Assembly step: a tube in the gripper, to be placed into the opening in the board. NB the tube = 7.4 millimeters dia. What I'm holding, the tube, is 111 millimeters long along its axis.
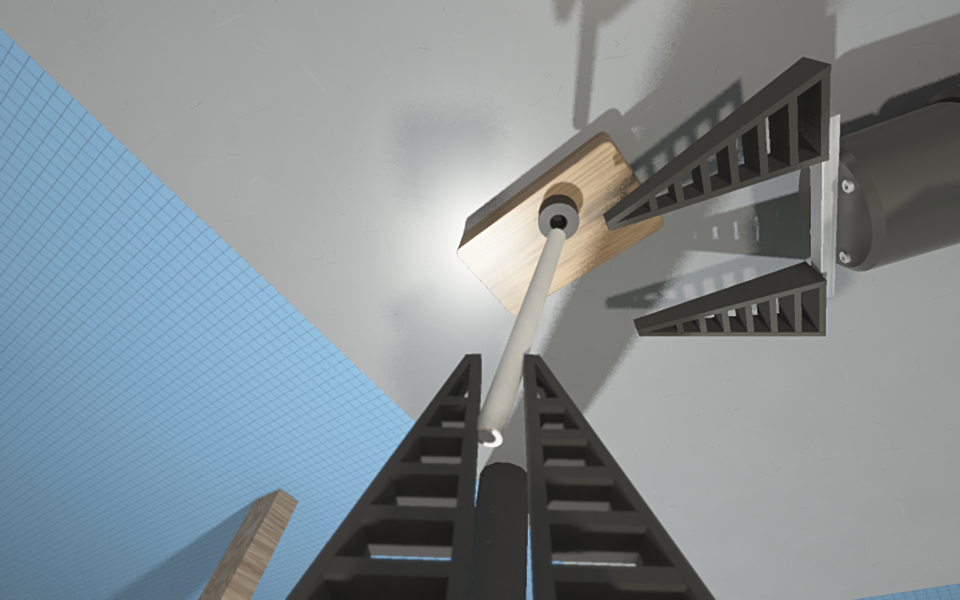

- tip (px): (556, 236)
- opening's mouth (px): (558, 222)
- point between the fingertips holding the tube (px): (502, 365)
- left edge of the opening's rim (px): (550, 223)
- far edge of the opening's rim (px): (558, 230)
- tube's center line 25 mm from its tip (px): (547, 264)
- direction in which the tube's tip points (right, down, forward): [0.28, -0.55, 0.78]
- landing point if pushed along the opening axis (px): (555, 210)
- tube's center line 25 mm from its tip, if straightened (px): (558, 264)
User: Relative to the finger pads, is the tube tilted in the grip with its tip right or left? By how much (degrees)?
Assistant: 13.9 deg right
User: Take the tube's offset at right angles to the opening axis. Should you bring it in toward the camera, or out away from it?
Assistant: Out away from it
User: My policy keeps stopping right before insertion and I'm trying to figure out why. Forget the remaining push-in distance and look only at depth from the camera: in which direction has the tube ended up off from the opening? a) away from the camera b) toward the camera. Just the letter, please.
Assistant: b
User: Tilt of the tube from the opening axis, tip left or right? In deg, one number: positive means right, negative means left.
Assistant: +9.6
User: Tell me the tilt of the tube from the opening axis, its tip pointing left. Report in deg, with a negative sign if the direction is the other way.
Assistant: -9.6
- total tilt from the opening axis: 9.6 deg
